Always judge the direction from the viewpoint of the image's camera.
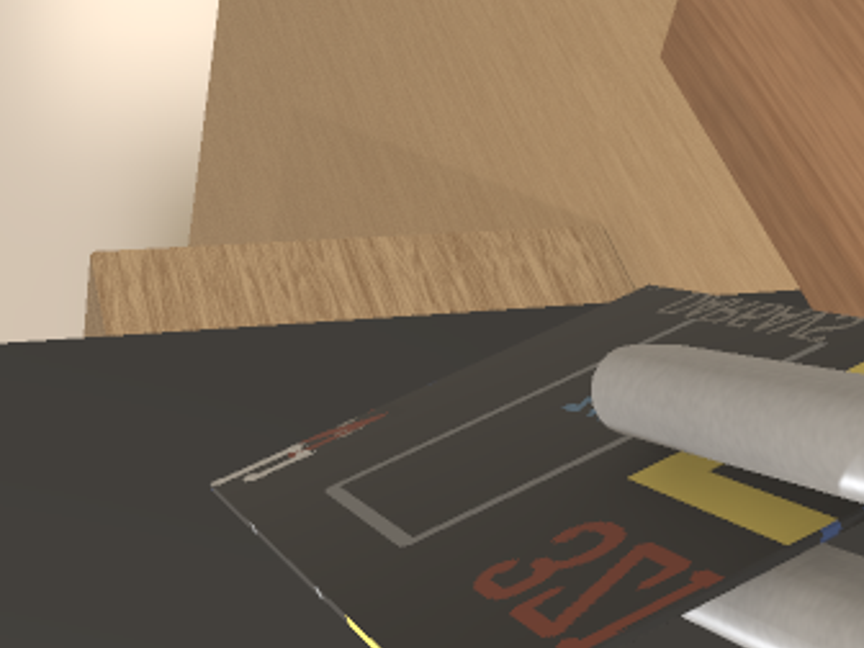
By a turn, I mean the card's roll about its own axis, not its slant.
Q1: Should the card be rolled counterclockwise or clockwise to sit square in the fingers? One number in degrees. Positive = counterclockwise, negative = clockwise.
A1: -23

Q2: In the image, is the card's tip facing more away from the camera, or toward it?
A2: away
